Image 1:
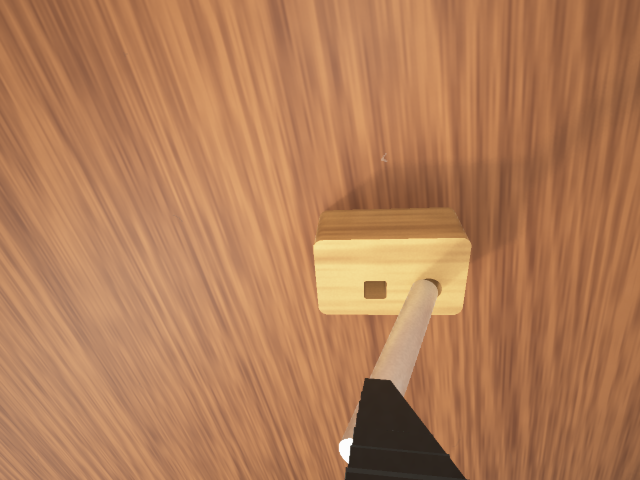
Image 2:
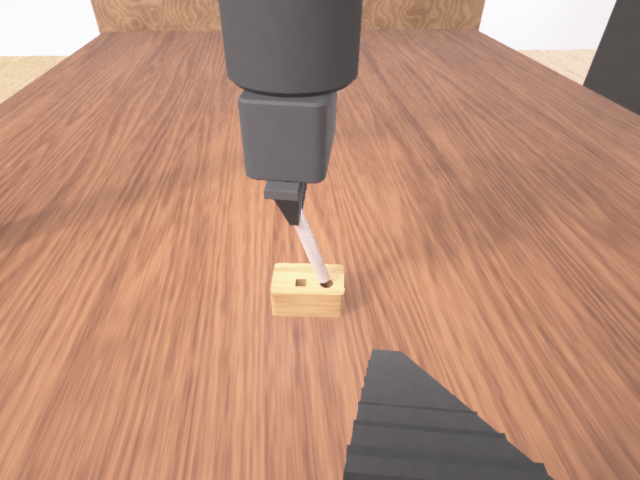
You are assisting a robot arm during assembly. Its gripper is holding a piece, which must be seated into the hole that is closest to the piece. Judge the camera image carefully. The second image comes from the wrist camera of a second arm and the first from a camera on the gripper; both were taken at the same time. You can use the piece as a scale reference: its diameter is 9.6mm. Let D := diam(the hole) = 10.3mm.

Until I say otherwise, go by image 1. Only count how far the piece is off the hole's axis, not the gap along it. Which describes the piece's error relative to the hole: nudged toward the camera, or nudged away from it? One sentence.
It's nudged toward the camera.

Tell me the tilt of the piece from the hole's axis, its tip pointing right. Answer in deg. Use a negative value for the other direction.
18

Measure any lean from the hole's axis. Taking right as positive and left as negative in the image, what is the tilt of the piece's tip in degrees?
18°
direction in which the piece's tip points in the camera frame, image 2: [0.32, 0.80, 0.51]
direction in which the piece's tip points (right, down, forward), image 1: [0.42, -0.40, 0.81]
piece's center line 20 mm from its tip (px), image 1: (411,323)
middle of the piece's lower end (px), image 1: (424,291)
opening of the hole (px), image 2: (326,283)
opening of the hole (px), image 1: (427,289)
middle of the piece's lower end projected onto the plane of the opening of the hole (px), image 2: (324,281)

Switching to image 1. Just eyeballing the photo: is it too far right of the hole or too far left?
It's too far left.
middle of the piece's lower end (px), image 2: (324,278)
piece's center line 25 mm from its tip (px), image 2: (313,253)
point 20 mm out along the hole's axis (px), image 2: (326,263)

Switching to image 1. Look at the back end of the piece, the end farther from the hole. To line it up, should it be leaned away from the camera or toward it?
Away
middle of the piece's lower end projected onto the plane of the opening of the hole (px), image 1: (423,286)

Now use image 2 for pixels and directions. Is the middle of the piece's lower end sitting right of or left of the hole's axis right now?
left

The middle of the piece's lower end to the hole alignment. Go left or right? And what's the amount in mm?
right, 1.7 mm
